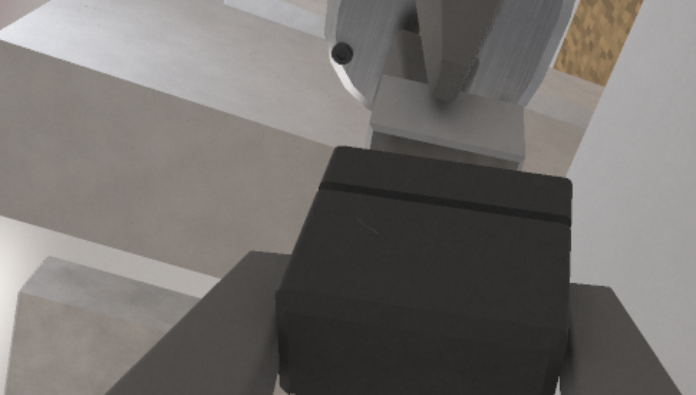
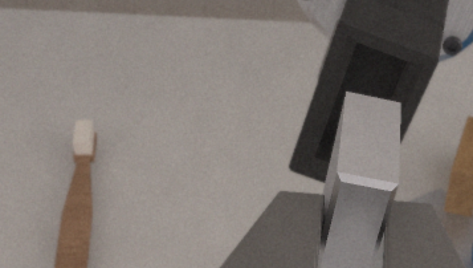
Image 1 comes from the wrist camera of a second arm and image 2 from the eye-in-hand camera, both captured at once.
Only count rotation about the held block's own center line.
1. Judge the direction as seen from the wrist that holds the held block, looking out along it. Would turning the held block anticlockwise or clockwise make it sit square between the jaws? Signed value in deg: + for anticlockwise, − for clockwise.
8

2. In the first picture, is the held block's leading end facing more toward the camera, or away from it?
Toward

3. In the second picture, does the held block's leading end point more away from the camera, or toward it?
Away

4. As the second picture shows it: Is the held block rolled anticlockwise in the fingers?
No
